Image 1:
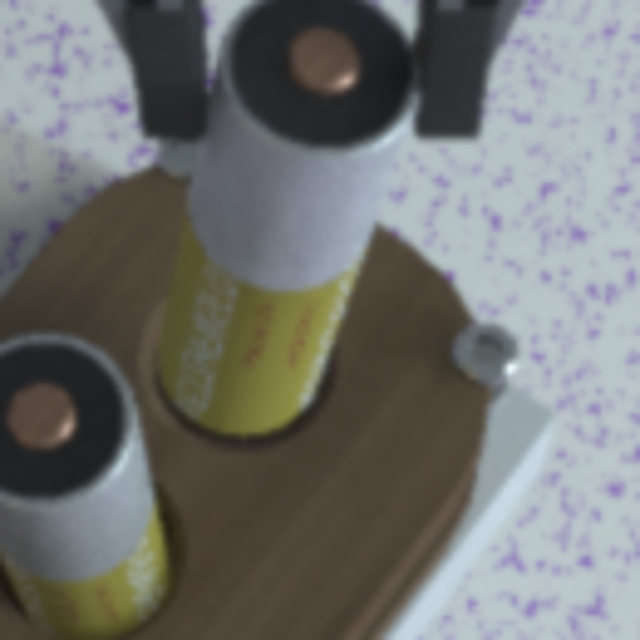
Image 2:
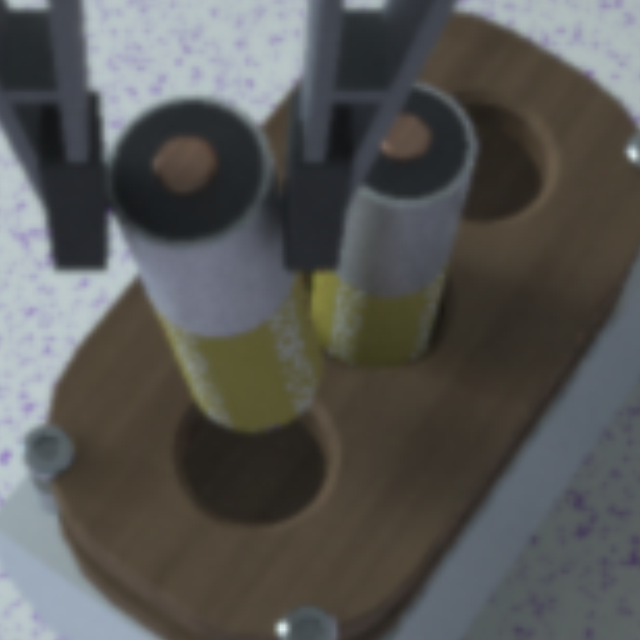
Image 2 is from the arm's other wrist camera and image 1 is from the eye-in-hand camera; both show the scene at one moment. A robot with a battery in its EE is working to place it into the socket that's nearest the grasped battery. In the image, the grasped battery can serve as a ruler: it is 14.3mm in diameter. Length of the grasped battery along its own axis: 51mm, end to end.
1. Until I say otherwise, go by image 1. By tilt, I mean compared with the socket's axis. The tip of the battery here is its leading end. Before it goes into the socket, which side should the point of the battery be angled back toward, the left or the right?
It should be angled back toward the right.

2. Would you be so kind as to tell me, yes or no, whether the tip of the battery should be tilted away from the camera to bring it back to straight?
Yes

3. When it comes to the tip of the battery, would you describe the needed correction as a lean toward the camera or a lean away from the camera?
Away

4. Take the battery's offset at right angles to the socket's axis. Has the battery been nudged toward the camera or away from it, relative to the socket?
Toward it

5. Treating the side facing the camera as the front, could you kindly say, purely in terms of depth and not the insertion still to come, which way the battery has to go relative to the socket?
Toward the back
